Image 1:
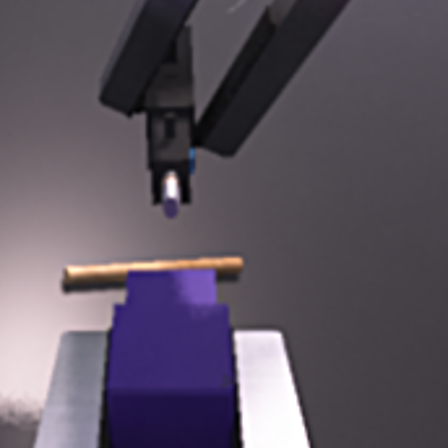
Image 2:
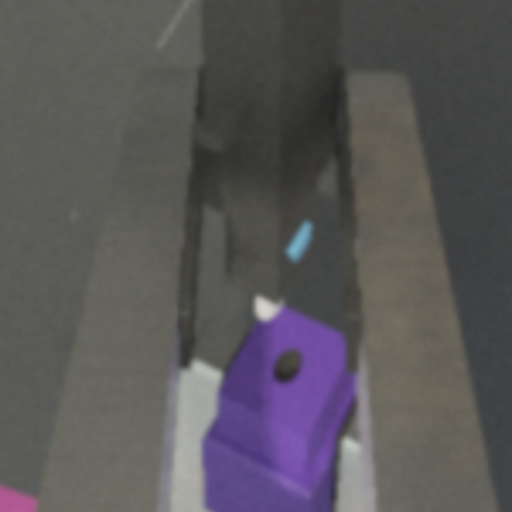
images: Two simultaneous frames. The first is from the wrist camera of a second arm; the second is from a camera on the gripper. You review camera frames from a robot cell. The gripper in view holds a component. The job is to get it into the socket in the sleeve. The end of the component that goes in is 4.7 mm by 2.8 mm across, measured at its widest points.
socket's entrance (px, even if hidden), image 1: (170, 308)
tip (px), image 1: (170, 207)
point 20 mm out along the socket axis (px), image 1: (170, 225)
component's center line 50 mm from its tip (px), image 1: (170, 65)
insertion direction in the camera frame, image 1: [0.00, 0.41, -0.91]
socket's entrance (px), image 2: (287, 366)
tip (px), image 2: (270, 304)
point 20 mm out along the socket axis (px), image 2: (289, 259)
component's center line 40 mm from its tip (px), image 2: (273, 49)
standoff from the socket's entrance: 18 mm
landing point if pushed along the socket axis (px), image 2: (269, 400)
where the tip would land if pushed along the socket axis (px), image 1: (170, 281)

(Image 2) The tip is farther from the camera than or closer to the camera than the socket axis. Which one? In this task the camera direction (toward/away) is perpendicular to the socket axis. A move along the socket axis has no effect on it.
closer

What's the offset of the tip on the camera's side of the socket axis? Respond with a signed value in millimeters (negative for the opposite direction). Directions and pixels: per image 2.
+5

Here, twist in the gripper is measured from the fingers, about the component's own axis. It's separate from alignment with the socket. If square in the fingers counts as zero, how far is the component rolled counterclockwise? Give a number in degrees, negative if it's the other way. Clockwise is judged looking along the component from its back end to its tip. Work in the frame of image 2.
-28
